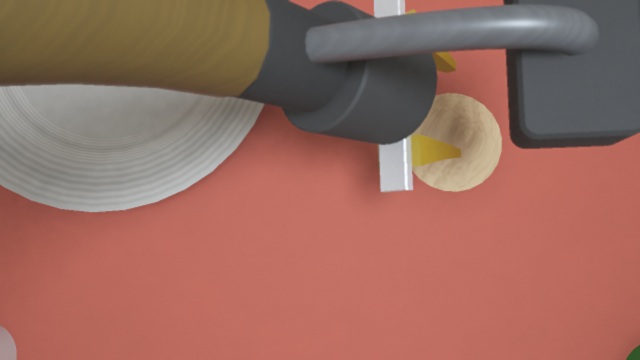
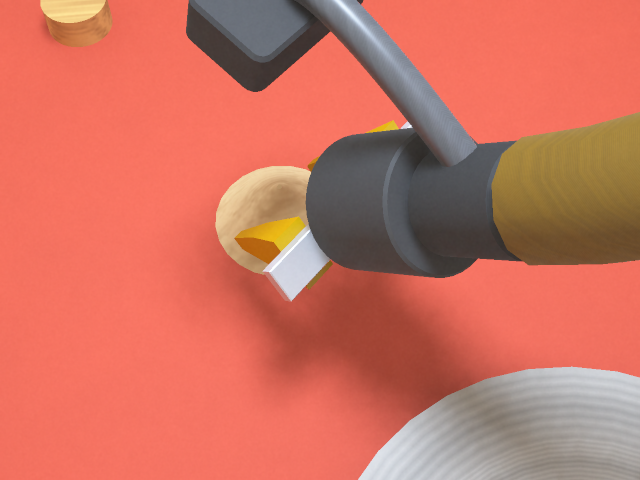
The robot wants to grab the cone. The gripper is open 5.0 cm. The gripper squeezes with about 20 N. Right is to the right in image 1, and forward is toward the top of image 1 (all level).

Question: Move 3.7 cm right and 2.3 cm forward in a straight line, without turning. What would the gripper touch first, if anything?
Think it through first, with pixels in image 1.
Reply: Path of the gripper's tip: (454, 110) to (511, 74)
Height above the table: 4.1 cm to 4.1 cm
Nothing is in the way.
Answer: Nothing
